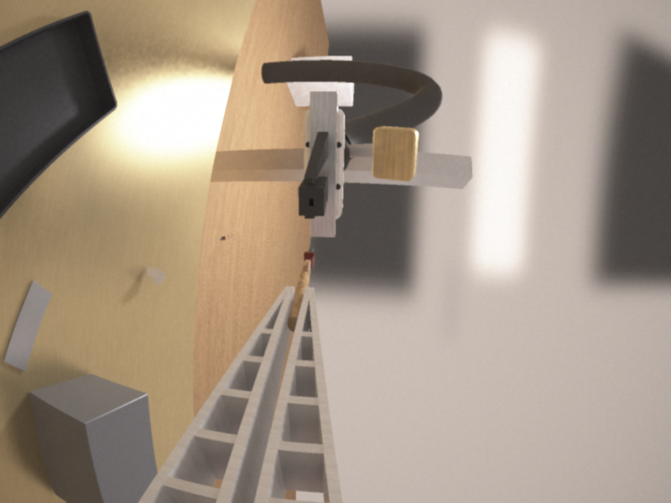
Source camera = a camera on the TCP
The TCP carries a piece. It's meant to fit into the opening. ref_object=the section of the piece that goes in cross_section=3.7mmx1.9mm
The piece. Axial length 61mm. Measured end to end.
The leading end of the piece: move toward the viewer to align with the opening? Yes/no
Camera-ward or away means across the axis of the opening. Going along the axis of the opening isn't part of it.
Yes

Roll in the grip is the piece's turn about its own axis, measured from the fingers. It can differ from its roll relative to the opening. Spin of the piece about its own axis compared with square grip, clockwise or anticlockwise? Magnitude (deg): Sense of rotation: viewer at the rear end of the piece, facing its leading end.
Unclear from this view: probably between 27° clockwise and 5° anticlockwise. A closer look or another angle would help.

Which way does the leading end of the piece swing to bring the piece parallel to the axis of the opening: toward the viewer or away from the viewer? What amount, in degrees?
0°

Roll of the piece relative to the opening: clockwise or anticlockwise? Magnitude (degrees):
Unclear from this view: probably between 14° clockwise and 18° anticlockwise. I'd look again from closer, or from another side.

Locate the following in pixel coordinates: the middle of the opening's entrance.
(311, 202)

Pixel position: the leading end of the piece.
(311, 250)

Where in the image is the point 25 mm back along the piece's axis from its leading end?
(305, 273)

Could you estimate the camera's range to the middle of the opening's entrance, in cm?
15.5 cm

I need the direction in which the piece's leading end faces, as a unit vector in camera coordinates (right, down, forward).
[0.03, -0.41, 0.91]

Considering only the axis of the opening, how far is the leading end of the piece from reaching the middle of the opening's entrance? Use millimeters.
0.8 mm

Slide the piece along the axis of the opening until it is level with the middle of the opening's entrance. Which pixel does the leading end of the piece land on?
(311, 249)

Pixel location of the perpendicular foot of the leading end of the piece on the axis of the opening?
(311, 202)

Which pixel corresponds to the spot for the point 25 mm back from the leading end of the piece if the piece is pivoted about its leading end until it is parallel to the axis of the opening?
(305, 274)
